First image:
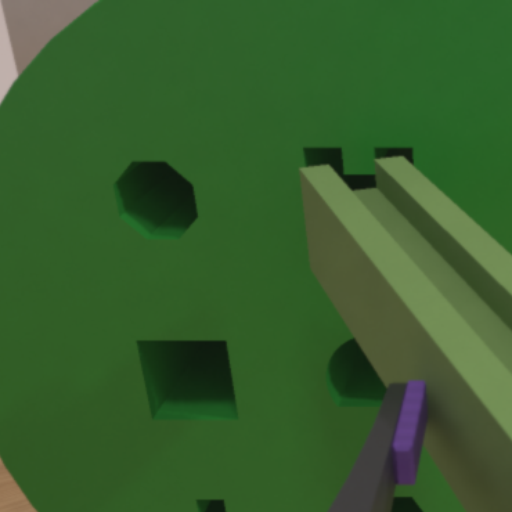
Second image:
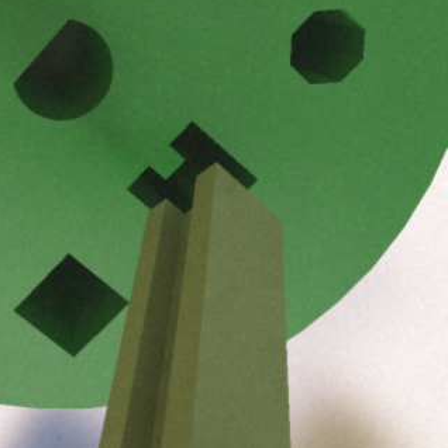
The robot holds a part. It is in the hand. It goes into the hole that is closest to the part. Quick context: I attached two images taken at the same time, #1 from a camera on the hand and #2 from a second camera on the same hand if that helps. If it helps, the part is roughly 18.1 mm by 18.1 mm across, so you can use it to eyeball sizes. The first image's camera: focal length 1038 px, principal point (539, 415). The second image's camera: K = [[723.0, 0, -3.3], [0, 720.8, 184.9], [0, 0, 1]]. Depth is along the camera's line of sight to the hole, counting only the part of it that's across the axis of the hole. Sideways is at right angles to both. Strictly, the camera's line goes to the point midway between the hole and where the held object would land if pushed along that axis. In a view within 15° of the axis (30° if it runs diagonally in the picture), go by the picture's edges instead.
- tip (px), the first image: (354, 211)
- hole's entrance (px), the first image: (362, 201)
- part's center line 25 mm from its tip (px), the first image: (396, 260)
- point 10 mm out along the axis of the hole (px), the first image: (353, 217)
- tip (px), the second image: (213, 213)
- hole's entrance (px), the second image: (192, 184)
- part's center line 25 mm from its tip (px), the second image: (206, 296)
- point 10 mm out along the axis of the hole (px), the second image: (204, 199)
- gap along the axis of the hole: 0.0131 m
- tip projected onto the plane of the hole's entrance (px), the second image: (196, 193)
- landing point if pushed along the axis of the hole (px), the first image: (365, 189)
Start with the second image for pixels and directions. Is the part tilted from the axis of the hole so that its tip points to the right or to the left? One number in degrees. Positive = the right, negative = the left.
16.7
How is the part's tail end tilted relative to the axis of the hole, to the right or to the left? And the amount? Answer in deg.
left, 16.7 deg
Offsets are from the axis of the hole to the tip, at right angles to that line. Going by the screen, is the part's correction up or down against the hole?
The correction is up on the screen.
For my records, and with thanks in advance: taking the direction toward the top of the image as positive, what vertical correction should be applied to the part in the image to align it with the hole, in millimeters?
+2.0 mm
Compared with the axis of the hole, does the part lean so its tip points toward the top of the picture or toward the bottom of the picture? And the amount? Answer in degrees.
up, 16.5 deg
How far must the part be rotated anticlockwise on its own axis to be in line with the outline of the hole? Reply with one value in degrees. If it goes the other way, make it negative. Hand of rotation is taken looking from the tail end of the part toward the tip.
0.0
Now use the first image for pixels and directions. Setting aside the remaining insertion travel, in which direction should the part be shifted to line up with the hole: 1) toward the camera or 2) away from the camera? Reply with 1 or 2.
2
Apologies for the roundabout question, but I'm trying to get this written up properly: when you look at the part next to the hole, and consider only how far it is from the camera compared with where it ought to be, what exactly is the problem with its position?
It's too close to the camera
